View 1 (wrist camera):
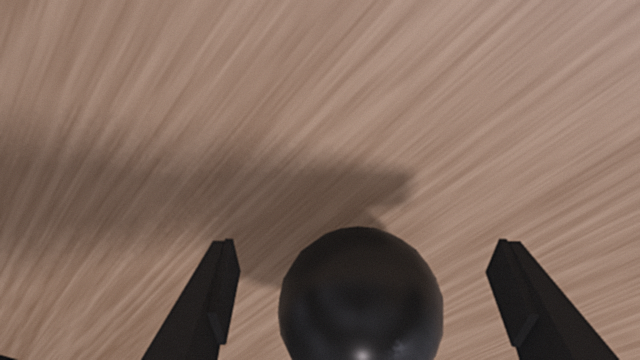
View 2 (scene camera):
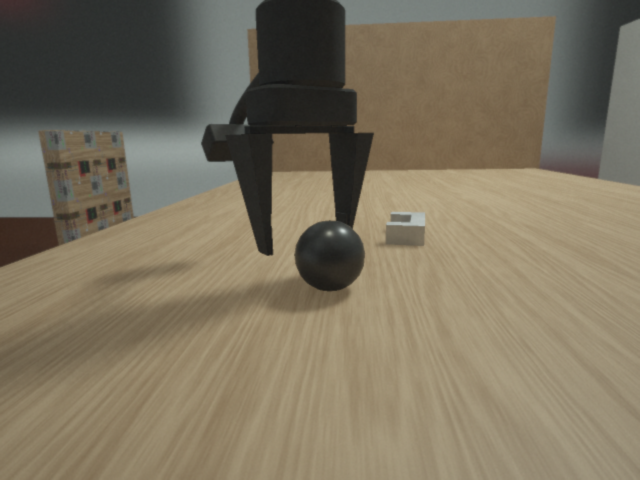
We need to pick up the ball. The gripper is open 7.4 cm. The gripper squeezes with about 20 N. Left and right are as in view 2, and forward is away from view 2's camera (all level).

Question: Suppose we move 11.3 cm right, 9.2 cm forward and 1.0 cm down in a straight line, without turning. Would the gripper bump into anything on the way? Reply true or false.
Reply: true
